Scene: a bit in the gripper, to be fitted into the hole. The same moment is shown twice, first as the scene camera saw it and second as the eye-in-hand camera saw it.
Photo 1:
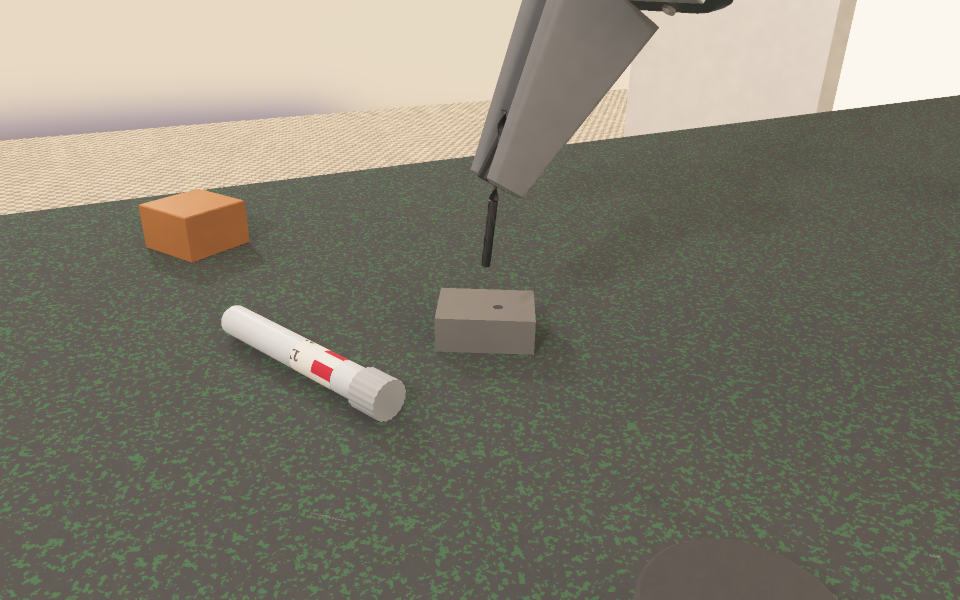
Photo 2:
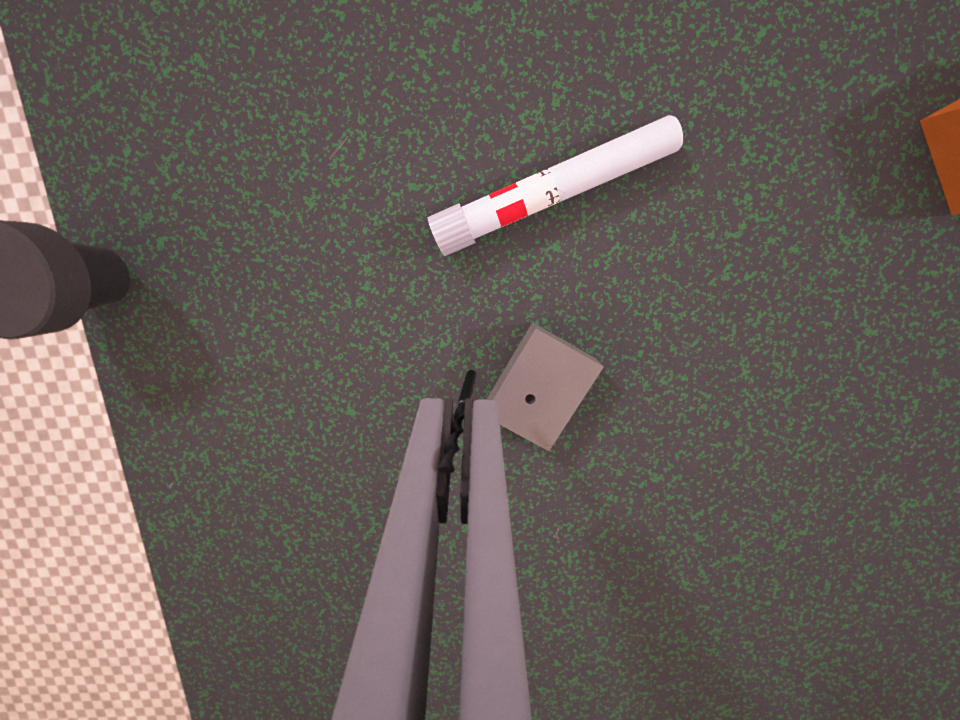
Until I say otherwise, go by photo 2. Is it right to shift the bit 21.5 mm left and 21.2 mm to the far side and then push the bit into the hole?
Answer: Not yet. That move goes the wrong way. Tilt the bit's rear end 3° right and 4° to the near side, pivoting on its leading end. Shift the bit 21.5 mm right and 21.2 mm to the far side. Then push it straight in.
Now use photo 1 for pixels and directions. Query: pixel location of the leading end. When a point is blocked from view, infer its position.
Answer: (485, 266)
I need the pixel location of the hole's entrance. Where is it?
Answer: (498, 307)
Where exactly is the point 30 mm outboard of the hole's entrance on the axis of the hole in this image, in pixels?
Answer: (500, 243)
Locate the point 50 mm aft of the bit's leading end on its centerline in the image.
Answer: (500, 138)
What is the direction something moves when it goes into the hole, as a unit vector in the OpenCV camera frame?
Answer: [-0.03, 0.90, 0.43]
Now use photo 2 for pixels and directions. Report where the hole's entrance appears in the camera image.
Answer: (530, 399)
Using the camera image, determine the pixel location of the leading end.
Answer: (471, 374)
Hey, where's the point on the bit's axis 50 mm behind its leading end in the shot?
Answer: (452, 447)
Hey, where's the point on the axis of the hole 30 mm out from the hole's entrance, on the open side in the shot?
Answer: (537, 426)
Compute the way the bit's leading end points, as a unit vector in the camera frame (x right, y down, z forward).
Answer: [0.07, -0.30, 0.95]
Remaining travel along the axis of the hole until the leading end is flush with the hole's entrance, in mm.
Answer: 31.6 mm
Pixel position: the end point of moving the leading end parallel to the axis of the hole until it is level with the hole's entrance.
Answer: (475, 354)
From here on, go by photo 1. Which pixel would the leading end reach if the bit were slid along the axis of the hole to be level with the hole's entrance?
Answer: (483, 337)
